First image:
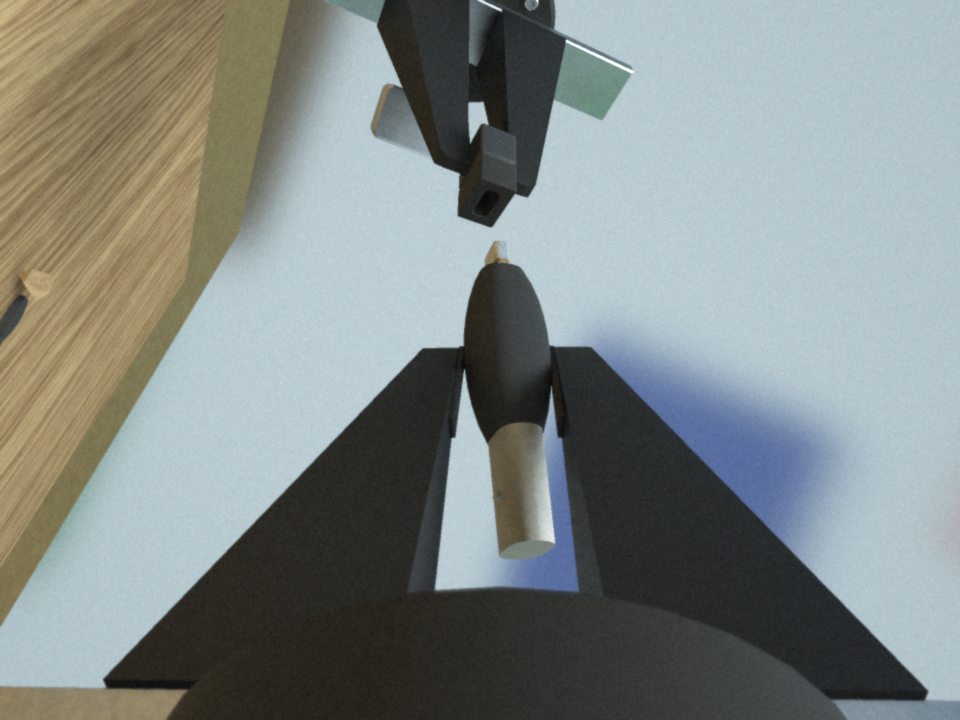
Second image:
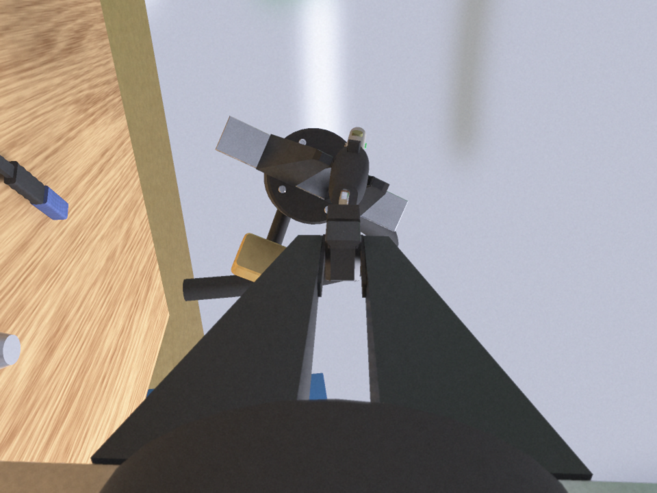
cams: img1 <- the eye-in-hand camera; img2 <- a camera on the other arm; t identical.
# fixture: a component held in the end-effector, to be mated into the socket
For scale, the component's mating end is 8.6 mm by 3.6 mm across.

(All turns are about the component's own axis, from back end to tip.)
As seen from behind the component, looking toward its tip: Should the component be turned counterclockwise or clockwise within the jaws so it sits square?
counterclockwise
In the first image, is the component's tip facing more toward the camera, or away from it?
away
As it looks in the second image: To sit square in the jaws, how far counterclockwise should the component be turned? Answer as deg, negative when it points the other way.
-21
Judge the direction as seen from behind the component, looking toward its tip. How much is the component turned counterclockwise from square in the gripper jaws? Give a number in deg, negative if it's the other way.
-21
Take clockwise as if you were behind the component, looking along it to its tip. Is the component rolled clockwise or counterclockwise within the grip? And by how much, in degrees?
21° clockwise
